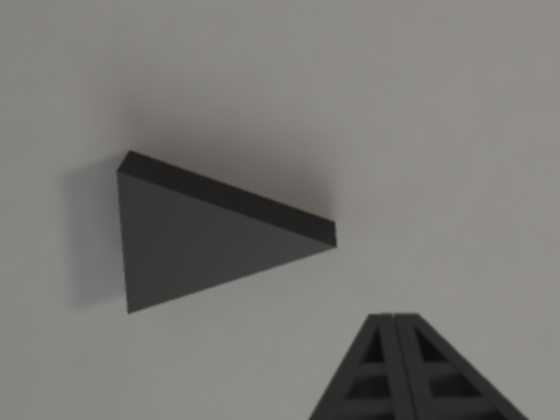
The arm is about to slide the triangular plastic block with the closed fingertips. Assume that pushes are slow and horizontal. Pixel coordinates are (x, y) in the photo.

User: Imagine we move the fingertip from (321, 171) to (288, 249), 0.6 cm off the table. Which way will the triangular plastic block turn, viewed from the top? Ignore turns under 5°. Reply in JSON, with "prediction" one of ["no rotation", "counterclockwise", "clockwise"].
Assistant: {"prediction": "clockwise"}
